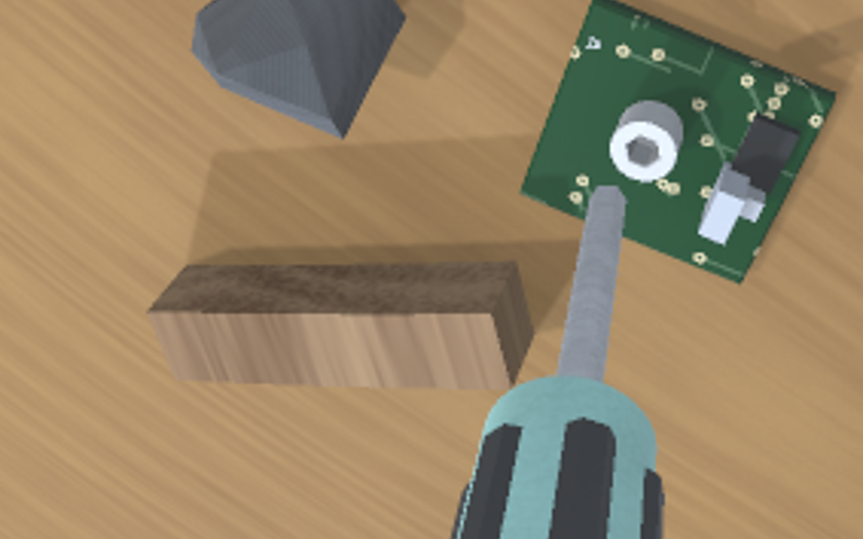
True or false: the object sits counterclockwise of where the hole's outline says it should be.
True.
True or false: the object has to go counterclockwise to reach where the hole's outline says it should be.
False.
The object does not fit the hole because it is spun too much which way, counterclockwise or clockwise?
counterclockwise
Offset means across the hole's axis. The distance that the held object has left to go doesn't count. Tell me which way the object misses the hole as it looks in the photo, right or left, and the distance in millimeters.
Left, 2.2 millimeters
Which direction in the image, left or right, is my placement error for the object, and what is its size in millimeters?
Left, 2.2 mm
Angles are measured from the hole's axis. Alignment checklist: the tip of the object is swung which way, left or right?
left
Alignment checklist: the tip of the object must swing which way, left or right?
right
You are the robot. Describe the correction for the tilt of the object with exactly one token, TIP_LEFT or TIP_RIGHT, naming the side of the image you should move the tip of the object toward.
TIP_RIGHT
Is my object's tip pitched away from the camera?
Yes.
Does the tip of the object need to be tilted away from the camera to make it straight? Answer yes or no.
no
